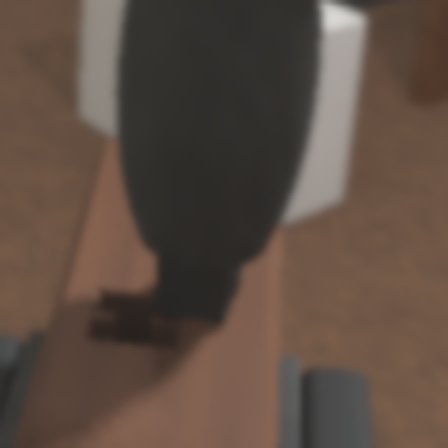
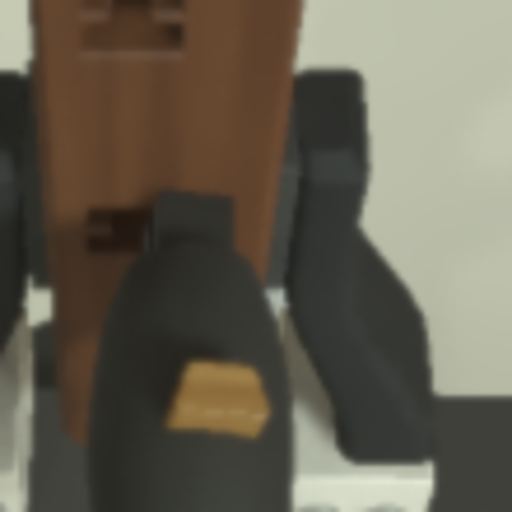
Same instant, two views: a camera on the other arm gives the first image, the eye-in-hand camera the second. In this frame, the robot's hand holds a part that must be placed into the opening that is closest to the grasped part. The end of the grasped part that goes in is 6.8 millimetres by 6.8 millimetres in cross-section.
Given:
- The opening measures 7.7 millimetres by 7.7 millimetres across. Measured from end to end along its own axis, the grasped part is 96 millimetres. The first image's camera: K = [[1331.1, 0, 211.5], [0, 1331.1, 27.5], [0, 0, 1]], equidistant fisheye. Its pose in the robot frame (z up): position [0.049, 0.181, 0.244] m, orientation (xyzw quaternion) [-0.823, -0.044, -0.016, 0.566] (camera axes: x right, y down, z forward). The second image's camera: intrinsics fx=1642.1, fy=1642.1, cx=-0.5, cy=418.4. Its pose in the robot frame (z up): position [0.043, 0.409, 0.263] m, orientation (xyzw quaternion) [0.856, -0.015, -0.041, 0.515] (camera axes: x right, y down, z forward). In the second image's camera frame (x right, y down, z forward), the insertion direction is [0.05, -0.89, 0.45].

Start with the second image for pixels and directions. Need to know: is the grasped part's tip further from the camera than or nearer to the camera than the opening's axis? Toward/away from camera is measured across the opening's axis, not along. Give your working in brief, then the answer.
The second image: tip at (189, 212), opening at (129, 233)
The first image: tip at (197, 299), opening at (136, 317)
Let g be the gap along the axis, d the offset away from the second image's camera, and s the offset to the right in the second image
s ≈ 5.4 mm
In the second image it looks -1.9 mm out along the axis: 0.84 g + 0.55 d - 0.01 s = -1.9
In the first image it looks 2.0 mm out along the axis: 0.82 g - 0.57 d - 0.03 s = 2.0
Solving: g = 0.1 mm, d = -3.6 mm
Answer: nearer
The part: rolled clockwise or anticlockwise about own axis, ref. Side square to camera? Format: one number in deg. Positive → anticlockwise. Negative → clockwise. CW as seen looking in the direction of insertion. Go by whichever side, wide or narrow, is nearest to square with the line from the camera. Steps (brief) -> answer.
Across its tip, its midline runs from (152, 208) to (226, 216)
Square to the camera, that would run from (151, 212) to (227, 211)
So it's rolled about 12° clockwise
Answer: -12
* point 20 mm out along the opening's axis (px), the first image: (148, 122)
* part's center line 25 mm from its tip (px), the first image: (219, 54)
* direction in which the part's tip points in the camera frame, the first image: [-0.08, 0.92, 0.38]
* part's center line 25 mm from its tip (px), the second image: (190, 462)
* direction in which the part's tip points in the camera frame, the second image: [0.05, -0.89, 0.45]
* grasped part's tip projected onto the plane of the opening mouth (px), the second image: (189, 210)
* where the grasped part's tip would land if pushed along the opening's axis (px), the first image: (197, 301)
